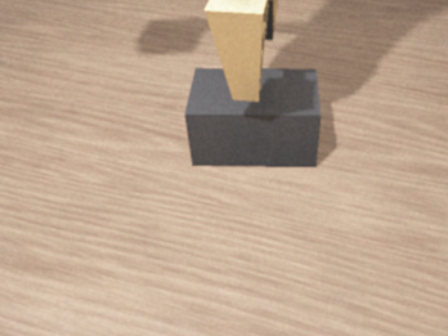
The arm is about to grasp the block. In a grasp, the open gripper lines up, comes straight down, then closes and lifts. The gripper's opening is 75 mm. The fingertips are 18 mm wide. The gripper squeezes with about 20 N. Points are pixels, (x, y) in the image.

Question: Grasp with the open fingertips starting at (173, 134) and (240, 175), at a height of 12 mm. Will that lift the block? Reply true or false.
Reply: false
